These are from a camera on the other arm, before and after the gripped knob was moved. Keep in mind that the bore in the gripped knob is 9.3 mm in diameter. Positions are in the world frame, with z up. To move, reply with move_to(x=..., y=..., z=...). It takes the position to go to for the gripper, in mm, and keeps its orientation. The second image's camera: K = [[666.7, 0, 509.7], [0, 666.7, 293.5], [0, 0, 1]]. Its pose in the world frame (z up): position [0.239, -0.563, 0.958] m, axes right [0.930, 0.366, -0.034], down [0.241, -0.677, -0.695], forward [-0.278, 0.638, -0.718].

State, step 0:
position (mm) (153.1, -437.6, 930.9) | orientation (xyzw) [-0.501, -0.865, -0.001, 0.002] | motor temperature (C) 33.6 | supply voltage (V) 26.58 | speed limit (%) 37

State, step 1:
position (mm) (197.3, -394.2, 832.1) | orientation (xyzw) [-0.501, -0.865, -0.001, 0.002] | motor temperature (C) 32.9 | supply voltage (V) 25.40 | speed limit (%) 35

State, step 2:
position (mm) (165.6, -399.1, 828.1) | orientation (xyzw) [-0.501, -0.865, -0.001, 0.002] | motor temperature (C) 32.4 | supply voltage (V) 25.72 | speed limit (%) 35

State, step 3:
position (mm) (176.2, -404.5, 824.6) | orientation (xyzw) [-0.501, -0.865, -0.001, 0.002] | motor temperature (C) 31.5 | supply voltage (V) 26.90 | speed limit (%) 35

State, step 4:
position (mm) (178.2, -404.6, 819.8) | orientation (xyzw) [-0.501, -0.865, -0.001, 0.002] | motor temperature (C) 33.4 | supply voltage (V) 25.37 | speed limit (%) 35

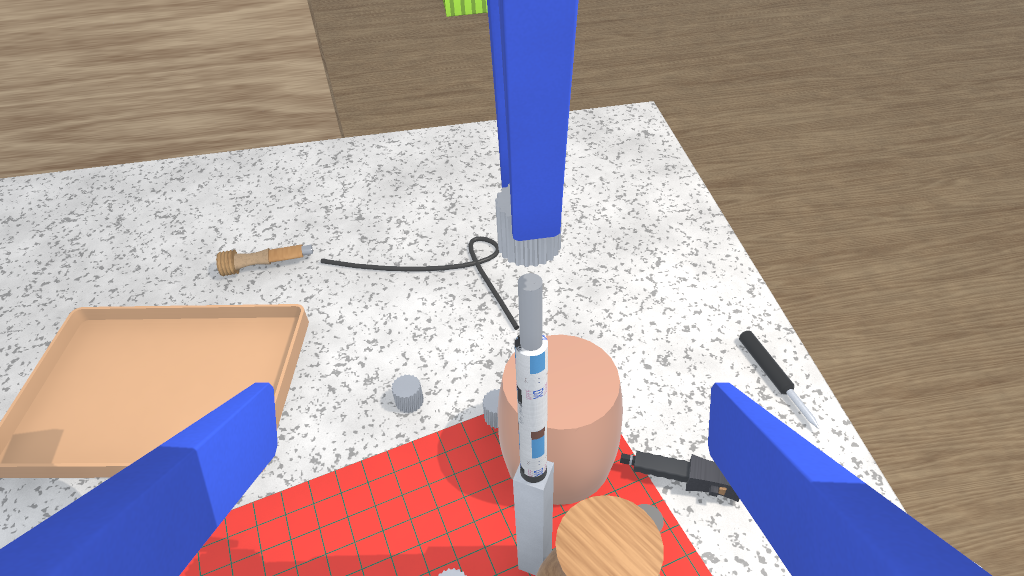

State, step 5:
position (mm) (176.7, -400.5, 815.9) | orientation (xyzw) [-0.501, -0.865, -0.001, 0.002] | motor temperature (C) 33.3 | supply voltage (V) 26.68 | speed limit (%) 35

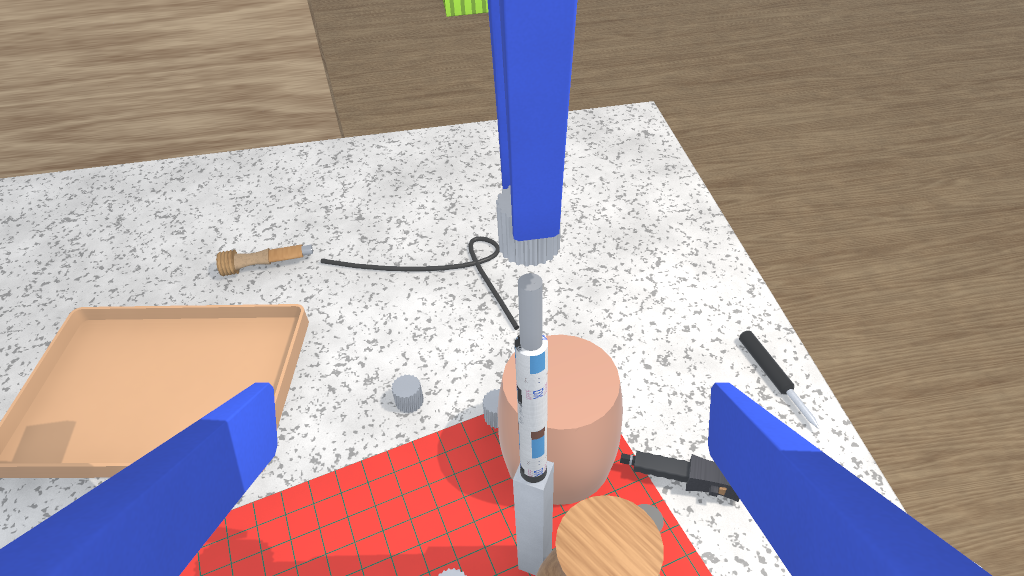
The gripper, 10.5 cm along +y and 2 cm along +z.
move_to(x=176.7, y=-295.5, z=835.9)

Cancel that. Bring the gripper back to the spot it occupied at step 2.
move_to(x=165.6, y=-399.1, z=828.1)
